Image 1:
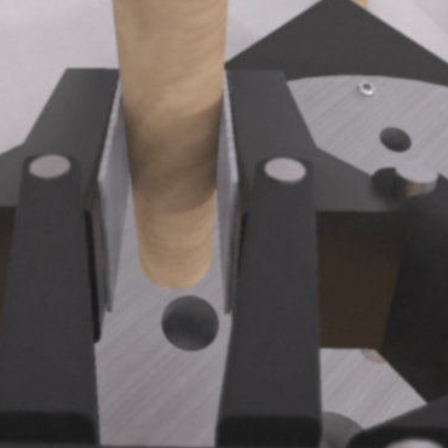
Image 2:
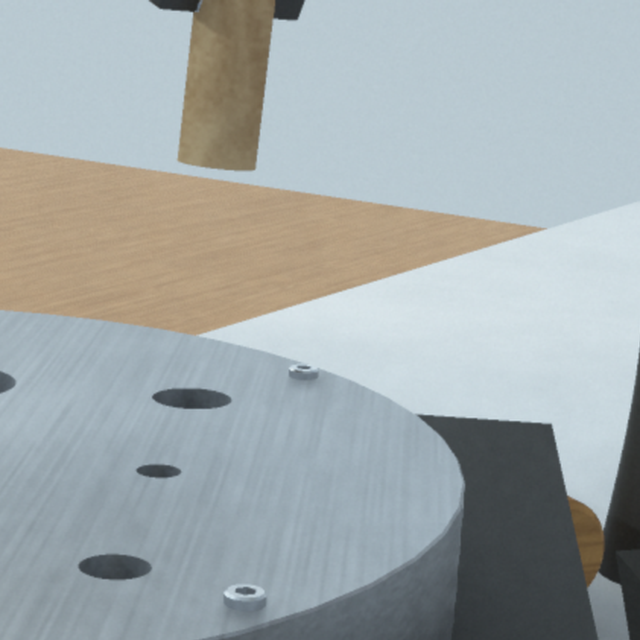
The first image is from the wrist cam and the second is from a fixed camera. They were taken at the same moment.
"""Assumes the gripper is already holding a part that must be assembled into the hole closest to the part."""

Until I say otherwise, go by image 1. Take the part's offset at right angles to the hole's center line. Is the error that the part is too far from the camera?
No
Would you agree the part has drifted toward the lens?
Yes
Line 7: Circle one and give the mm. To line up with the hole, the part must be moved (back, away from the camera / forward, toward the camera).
Back, away from the camera, 5.7 mm
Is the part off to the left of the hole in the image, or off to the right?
It's off to the left.
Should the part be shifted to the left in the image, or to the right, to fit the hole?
It should be shifted to the right.
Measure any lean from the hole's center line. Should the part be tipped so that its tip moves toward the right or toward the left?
Its tip should move toward the left.
